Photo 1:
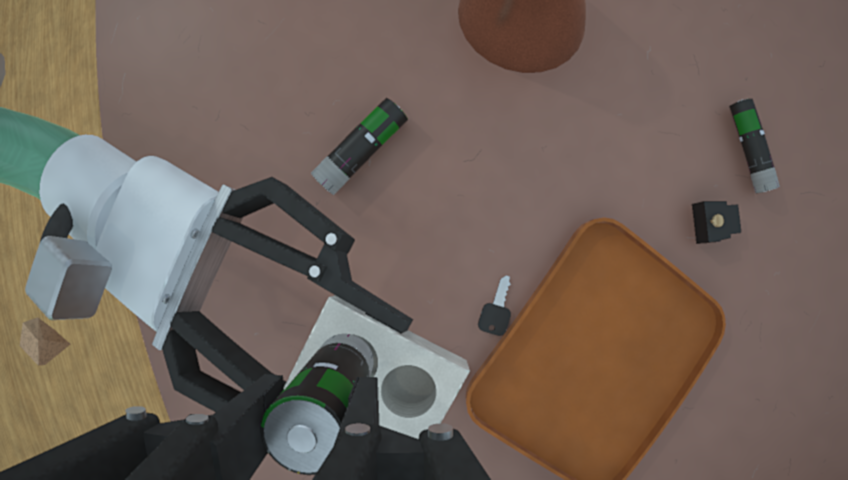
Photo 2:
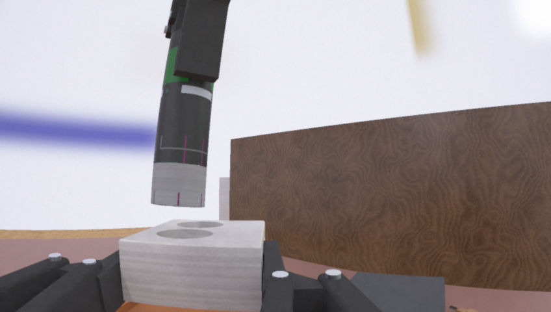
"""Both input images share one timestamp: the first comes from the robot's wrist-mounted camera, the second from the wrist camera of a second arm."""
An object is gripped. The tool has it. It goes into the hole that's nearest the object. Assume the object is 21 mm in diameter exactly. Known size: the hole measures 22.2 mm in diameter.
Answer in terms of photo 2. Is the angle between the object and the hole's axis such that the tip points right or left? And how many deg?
Left, 3.3 deg
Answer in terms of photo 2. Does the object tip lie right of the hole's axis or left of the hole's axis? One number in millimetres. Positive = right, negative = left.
-2.6
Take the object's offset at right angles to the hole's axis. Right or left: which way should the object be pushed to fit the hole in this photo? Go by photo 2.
It should be pushed to the right.
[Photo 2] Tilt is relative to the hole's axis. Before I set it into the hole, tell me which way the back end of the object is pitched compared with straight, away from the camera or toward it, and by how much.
Away from the camera by 3.1°
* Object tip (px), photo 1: x=345, y=360
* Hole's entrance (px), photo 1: x=350, y=361
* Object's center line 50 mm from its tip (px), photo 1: x=319, y=407
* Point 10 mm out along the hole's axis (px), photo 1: x=345, y=366
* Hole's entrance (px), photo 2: x=184, y=233
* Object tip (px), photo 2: x=177, y=206
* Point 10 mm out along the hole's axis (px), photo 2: x=184, y=207
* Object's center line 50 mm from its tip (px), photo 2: x=188, y=81
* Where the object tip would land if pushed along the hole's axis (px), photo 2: x=178, y=233
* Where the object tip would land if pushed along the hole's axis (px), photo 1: x=350, y=355
